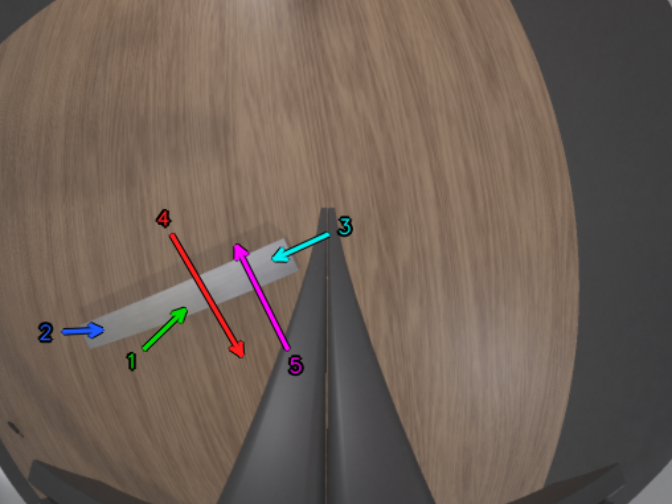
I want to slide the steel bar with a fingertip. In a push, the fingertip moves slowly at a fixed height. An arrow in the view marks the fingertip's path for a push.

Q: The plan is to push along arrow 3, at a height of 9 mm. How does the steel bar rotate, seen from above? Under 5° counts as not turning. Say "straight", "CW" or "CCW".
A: straight
